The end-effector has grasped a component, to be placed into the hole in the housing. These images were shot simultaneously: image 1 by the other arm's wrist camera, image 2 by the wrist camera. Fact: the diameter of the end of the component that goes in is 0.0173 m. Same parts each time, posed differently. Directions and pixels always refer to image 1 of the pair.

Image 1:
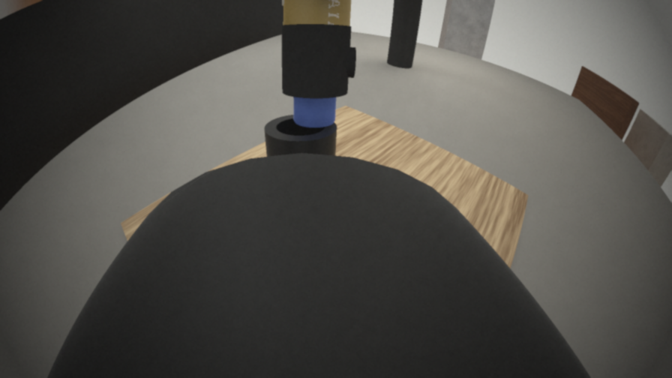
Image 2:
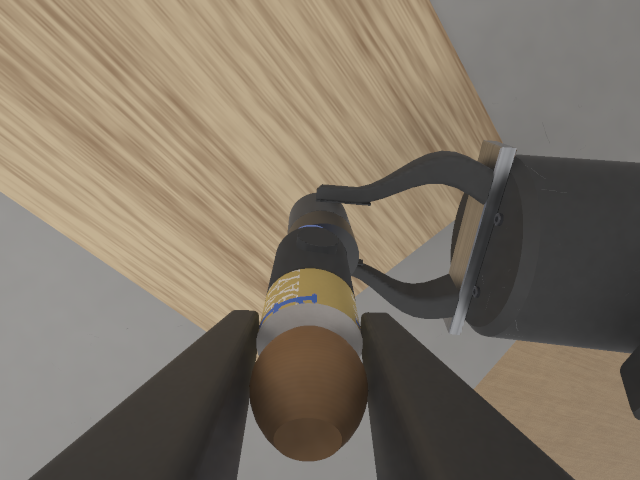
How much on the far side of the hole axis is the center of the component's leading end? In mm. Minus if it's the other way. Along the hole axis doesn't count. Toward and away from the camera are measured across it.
+4.7
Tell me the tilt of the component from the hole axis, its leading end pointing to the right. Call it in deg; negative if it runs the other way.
0
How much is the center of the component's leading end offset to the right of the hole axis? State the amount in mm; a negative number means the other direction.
+5.7
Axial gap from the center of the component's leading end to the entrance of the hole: 0.4 mm

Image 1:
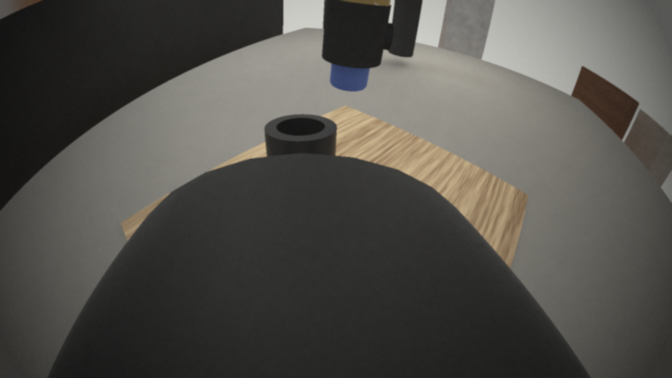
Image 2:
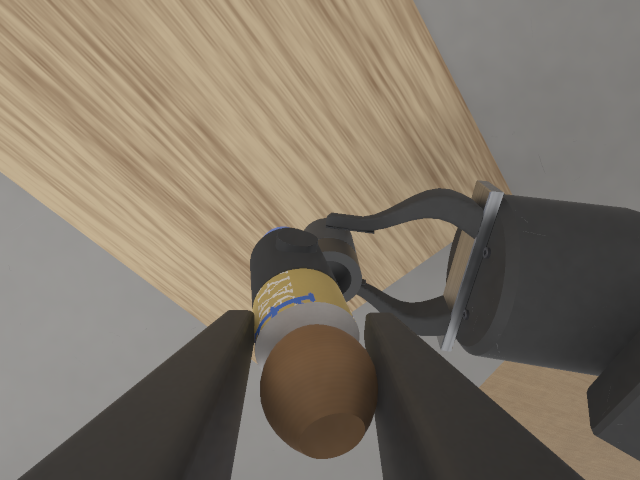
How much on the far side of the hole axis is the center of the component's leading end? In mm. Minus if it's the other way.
+22.9
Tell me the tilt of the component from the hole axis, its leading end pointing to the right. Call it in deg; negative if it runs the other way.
-2
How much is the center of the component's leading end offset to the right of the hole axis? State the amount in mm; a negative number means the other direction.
+19.9
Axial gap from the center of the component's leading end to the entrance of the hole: 13.0 mm

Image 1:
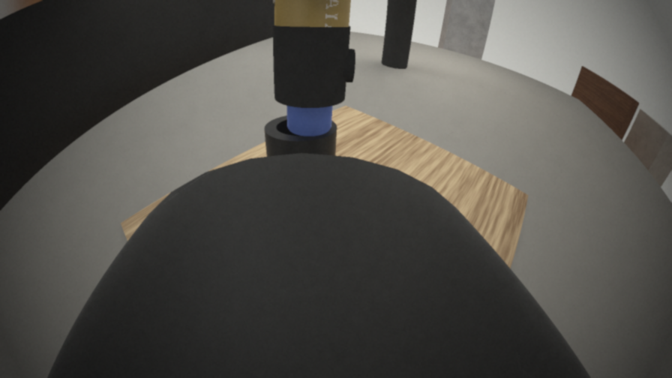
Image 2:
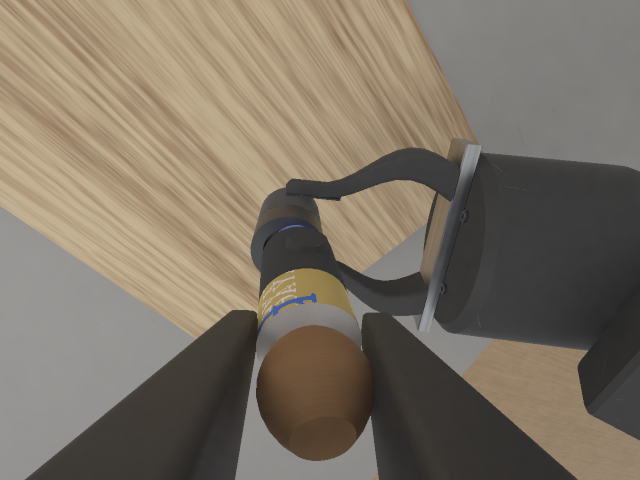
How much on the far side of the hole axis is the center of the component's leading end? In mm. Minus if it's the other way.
-2.6
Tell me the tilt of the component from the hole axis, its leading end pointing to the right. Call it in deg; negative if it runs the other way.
0
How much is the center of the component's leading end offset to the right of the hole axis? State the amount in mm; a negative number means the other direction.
+3.5
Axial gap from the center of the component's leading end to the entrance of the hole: 0.7 mm

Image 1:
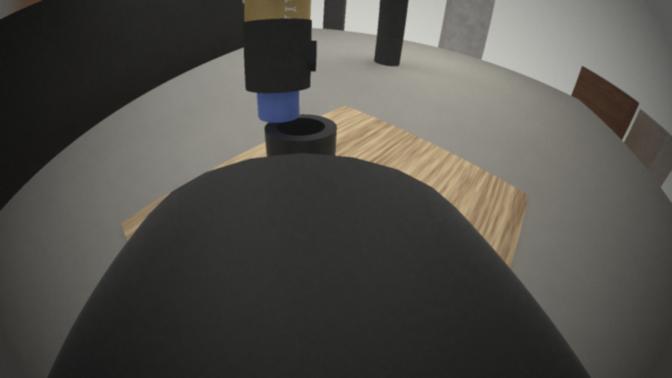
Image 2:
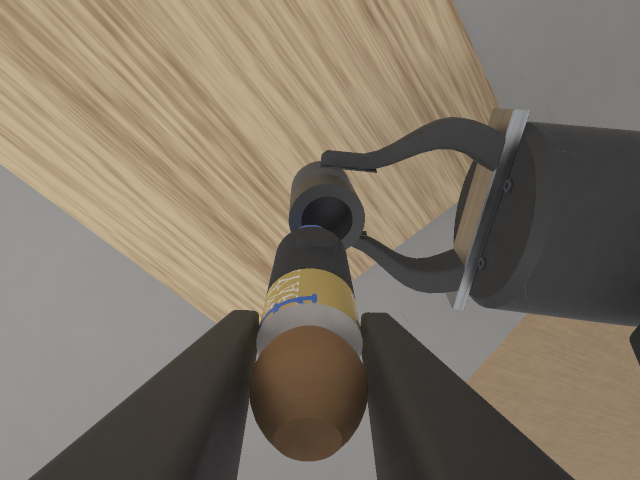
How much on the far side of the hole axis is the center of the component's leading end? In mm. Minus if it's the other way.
+5.9
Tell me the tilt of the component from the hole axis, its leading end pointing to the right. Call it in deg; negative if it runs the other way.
0
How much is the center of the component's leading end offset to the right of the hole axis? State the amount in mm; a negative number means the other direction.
-8.8
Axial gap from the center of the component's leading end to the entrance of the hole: 2.4 mm
